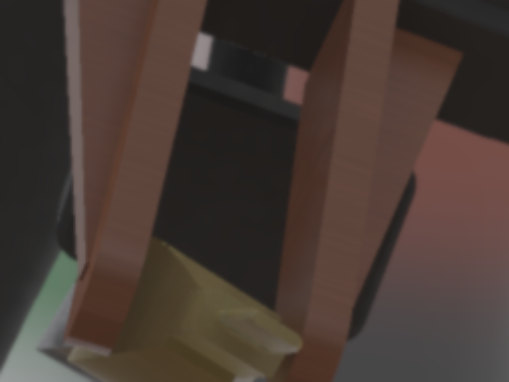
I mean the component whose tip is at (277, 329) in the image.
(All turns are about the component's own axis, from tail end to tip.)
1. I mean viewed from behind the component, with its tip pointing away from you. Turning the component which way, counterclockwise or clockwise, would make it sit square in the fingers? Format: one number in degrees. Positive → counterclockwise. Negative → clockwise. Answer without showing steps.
-13

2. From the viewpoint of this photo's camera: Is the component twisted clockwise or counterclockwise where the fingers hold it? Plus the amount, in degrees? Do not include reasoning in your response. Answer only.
clockwise, 13°
